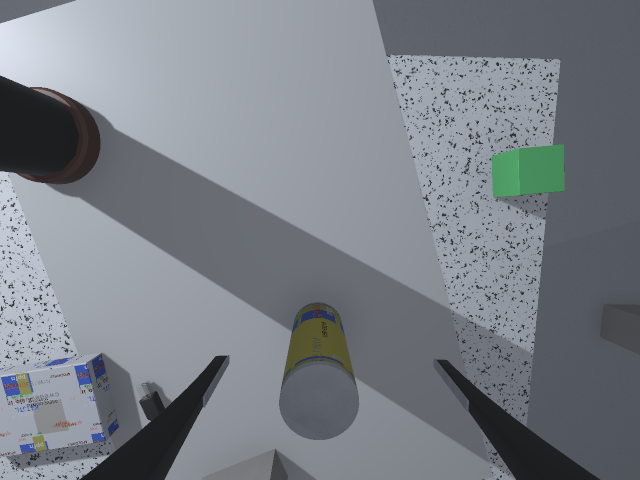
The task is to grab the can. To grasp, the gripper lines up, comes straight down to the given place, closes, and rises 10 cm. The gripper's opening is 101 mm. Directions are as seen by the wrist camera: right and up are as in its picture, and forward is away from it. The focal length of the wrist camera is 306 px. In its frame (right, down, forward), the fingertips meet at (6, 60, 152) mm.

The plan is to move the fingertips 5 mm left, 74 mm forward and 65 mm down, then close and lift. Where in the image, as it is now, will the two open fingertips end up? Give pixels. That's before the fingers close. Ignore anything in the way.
(252, 407) and (389, 409)

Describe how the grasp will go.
It slips out as the fingers close.
